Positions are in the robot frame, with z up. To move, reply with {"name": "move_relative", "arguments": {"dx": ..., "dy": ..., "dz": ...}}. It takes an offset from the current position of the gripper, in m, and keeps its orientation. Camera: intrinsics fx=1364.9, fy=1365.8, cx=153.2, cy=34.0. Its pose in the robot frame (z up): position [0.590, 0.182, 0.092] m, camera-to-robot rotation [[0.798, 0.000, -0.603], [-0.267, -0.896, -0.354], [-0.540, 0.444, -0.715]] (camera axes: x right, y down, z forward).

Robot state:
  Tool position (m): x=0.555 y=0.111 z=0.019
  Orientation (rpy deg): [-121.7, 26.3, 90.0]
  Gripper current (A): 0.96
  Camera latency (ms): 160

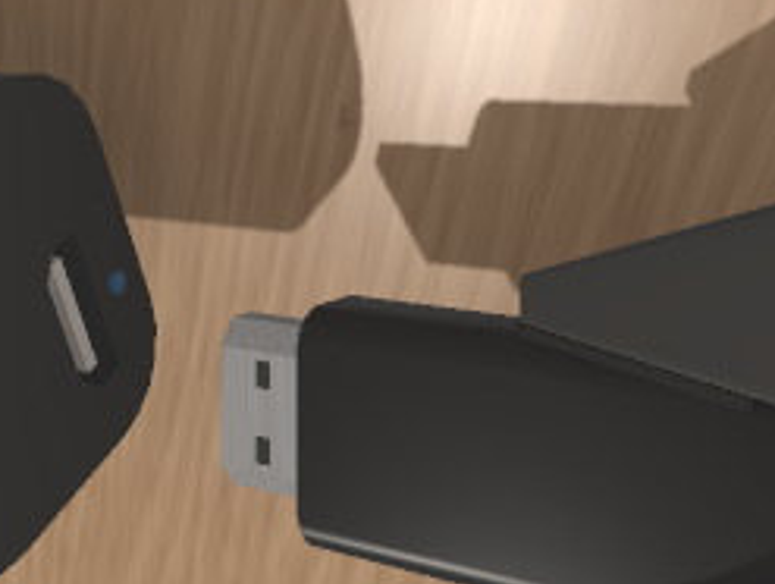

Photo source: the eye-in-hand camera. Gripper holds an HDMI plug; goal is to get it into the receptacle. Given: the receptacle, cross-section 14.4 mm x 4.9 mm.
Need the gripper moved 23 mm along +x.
{"name": "move_relative", "arguments": {"dx": 0.023, "dy": 0.000, "dz": 0.000}}
